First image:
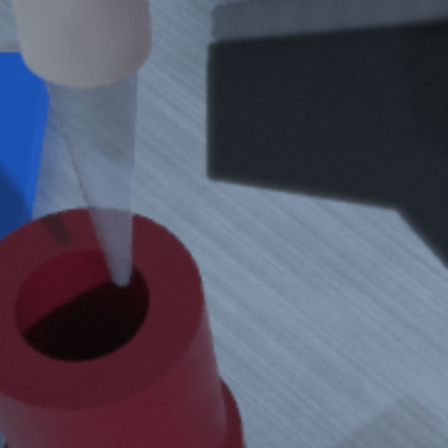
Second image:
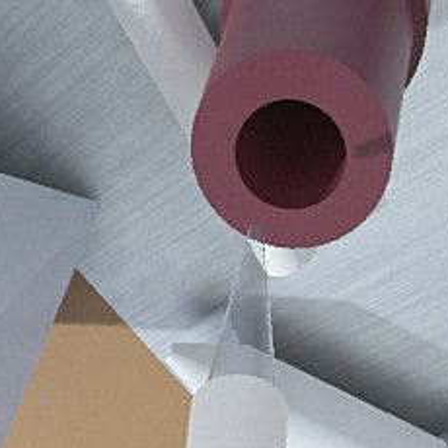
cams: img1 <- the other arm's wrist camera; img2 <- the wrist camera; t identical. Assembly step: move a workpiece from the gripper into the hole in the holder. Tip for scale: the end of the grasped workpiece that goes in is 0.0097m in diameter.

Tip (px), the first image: [121, 279]
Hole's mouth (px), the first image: [82, 304]
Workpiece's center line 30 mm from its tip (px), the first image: [92, 79]
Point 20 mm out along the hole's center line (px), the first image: [51, 202]
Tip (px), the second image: [255, 229]
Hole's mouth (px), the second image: [290, 156]
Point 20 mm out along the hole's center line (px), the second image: [268, 244]
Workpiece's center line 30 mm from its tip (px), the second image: [241, 384]
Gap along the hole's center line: 9 mm
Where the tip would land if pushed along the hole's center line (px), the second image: [265, 192]
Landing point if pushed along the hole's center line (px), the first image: [132, 321]
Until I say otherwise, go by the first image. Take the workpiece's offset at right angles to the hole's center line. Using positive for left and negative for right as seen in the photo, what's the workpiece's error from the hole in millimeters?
-5 mm
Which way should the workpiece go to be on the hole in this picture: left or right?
left
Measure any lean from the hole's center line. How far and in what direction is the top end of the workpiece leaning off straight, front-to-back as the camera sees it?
5.2° away from the camera
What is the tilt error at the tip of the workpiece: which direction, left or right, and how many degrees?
Left, 4.1°
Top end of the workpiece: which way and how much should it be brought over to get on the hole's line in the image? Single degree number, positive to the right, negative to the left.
-4.1°
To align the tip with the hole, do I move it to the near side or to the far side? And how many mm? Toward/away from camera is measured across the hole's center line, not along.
Far side, 4 mm
